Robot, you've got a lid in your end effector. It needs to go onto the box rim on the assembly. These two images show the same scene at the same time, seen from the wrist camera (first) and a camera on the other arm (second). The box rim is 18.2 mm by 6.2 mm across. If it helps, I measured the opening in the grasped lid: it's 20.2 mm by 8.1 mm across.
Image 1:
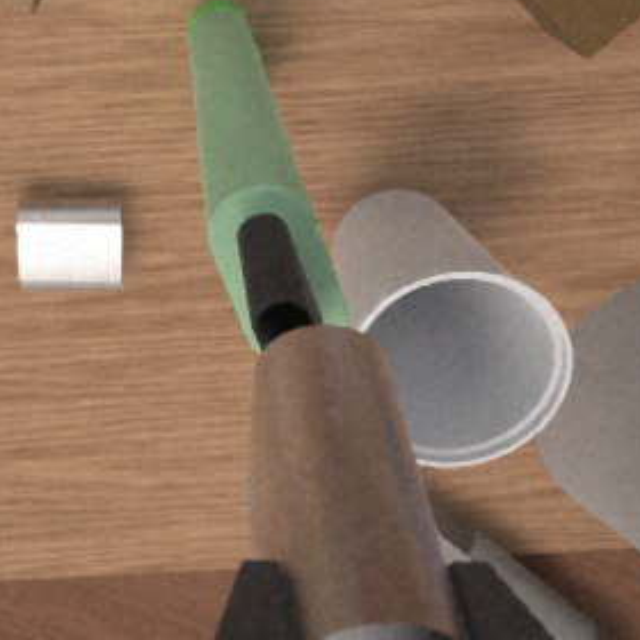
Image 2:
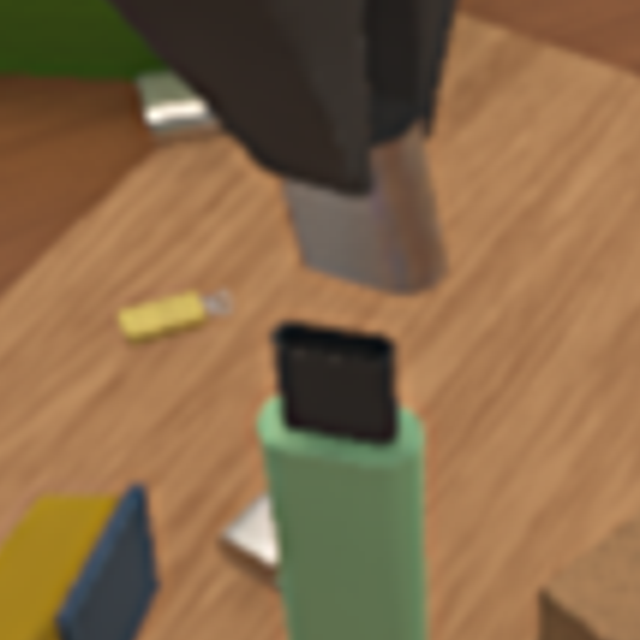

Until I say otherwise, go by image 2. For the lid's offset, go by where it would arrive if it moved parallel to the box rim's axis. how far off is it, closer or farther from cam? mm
closer, 2.7 mm
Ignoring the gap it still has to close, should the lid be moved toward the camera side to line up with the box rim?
No
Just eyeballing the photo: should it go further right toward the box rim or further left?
It should go further left.
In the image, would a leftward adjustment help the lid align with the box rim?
Yes
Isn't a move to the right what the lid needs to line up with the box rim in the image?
No
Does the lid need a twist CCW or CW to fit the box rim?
It needs a 21° twist CCW.
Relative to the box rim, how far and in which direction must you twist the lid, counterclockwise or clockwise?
Twist it 21° counterclockwise.
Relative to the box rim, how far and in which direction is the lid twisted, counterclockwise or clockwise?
It's twisted 21° clockwise.
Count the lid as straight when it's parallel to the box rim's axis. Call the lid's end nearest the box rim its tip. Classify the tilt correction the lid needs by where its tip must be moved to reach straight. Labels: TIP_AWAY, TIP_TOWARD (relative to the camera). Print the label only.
TIP_AWAY
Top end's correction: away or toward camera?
toward
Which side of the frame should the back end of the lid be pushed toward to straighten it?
Right
